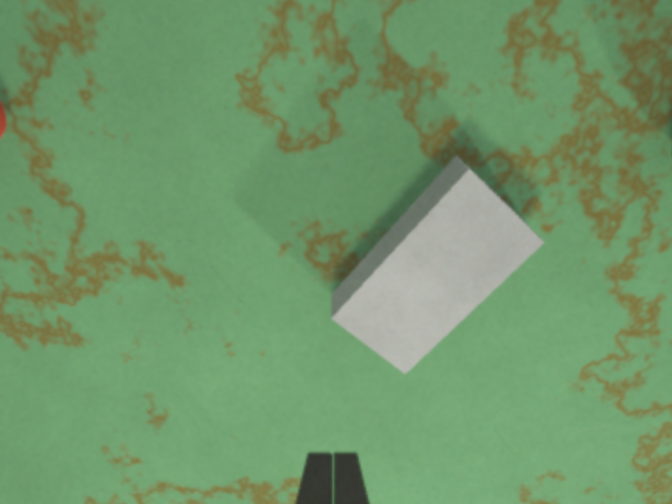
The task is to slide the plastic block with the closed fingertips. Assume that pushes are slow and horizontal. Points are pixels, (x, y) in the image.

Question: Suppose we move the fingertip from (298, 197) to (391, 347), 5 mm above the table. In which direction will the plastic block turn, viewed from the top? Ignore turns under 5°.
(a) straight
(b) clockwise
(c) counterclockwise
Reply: c
